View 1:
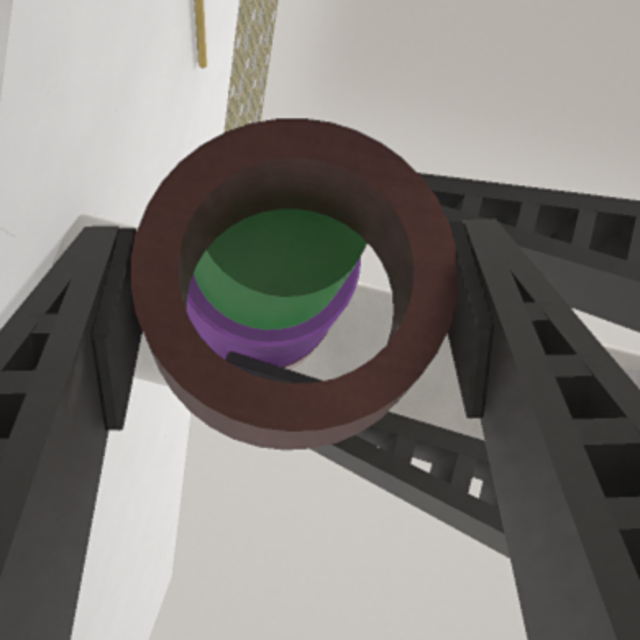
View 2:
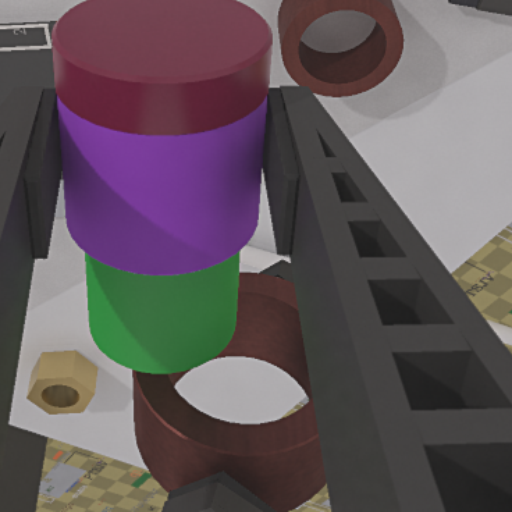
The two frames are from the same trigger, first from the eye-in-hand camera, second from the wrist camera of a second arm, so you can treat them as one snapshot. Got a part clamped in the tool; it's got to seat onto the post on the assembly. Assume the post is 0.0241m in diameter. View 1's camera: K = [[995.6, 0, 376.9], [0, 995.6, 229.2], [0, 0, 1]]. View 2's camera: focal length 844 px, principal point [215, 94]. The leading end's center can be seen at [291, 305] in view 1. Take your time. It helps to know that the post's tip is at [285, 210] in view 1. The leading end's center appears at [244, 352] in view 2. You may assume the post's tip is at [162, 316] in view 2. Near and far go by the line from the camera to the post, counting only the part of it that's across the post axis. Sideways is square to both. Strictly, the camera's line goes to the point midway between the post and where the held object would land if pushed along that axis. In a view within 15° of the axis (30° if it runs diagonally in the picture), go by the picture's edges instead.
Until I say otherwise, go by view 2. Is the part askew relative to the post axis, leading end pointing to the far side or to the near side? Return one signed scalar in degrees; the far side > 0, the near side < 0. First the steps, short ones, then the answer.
Leading end at [244, 352]
10 mm back along its center line: [241, 391]
If it were straight, that would be at [242, 395]
The difference has a component of 3.9 px to the far side
At about 4.74 px/mm, that's 3.9 / 4.74 = 0.8 mm
Its back end leans asin(0.8 / 10) = 5° that way, so its leading end points to the near side
Answer: -5
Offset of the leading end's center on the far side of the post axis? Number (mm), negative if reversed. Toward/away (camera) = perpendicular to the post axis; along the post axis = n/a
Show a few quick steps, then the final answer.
View 2: leading end at [244, 352], post at [162, 316]
View 1: leading end at [291, 305], post at [285, 210]
Let g be the gap along the axis, d the offset away from view 2's camera, and s the offset to the right in view 2
s ≈ 13.5 mm
In view 2 it looks 5.8 mm out along the axis: 0.72 g - 0.69 d + 0.05 s = 5.8
In view 1 it looks 4.9 mm across the axis (right is positive): -1.0 d + 0.08 s = 4.9
Solving: g = 3.5 mm, d = -3.8 mm
Answer: -3.8
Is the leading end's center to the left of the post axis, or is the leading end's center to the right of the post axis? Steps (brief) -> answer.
Leading end at [244, 352], post at [162, 316]
Gap along the axis ≈ 3.6 mm
Pushed straight on, it lands at [245, 336]
Its miss has a component of 83.6 px right
Scale that way ≈ 6.18 px/mm
Offset = 83.6 / 6.18 = 13.5 mm
Answer: Right
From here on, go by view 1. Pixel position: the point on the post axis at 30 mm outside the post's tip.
[318, 121]
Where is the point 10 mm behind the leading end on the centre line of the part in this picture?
[294, 284]
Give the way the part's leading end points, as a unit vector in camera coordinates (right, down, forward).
[-0.12, 0.32, 0.94]
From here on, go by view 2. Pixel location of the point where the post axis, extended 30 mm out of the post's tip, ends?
[162, 440]
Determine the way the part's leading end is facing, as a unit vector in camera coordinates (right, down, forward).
[0.03, -0.83, -0.56]
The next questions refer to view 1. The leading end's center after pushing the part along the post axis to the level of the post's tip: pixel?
[287, 311]
